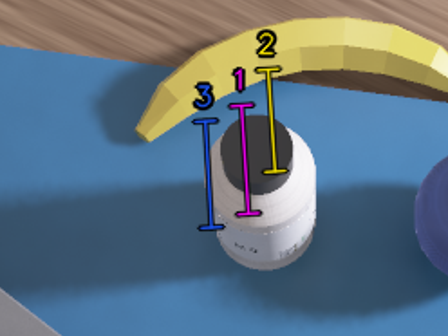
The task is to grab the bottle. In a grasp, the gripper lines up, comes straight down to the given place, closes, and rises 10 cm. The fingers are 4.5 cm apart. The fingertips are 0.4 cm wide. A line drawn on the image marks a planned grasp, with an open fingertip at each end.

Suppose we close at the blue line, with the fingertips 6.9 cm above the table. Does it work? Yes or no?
No
